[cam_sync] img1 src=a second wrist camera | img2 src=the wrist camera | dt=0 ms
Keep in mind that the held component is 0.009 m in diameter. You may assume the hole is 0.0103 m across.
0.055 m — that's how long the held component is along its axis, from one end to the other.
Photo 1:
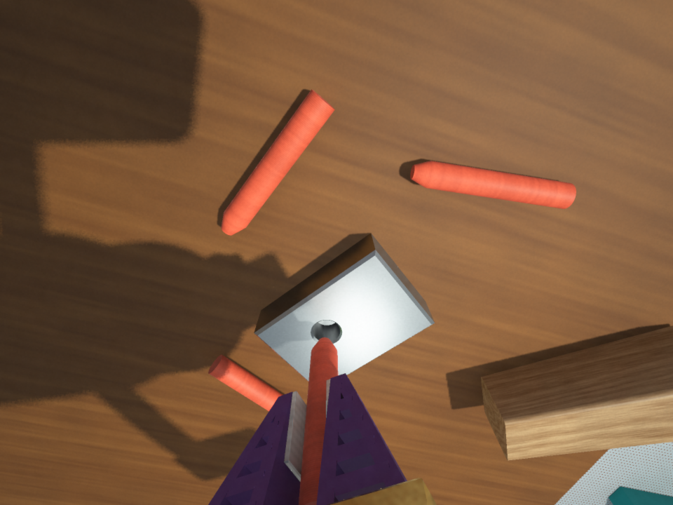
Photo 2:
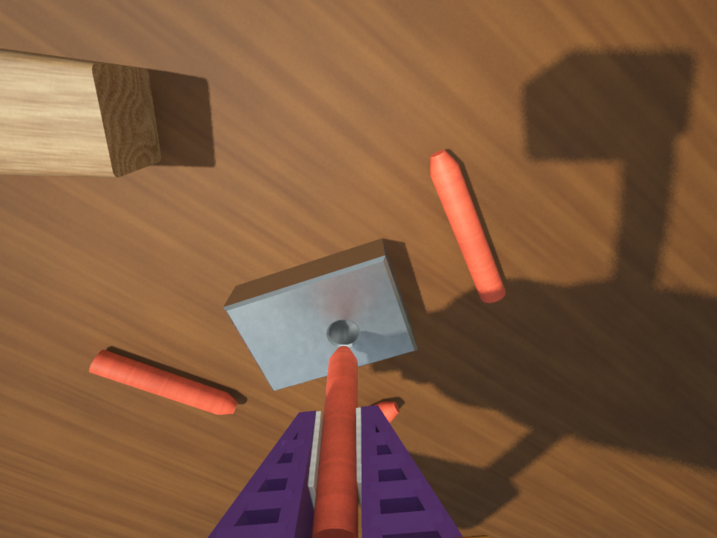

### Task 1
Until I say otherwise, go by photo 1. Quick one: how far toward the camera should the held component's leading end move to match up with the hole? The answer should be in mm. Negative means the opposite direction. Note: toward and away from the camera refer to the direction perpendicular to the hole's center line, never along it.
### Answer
-1
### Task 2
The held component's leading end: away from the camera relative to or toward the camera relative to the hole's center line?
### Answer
Toward
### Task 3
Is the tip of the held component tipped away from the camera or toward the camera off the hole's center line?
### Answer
Away
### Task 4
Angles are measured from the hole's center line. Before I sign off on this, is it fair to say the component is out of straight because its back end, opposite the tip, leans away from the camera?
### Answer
No
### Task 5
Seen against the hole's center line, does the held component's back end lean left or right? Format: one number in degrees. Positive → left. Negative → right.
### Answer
0
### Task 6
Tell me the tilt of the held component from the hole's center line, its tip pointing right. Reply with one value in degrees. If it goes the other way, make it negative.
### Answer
0
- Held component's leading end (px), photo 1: (324, 342)
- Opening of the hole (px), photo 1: (326, 332)
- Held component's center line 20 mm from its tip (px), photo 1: (323, 386)
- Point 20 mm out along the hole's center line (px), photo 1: (325, 372)
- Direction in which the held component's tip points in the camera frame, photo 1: [-0.02, -0.40, 0.92]
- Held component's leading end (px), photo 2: (343, 351)
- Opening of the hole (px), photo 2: (343, 334)
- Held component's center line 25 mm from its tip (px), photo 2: (340, 414)
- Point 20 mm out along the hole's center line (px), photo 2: (342, 374)
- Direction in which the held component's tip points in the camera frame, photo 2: [-0.02, -0.46, 0.89]
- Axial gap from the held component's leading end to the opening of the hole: 7 mm
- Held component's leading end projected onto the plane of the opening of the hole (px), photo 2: (344, 337)
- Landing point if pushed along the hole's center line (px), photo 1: (324, 329)
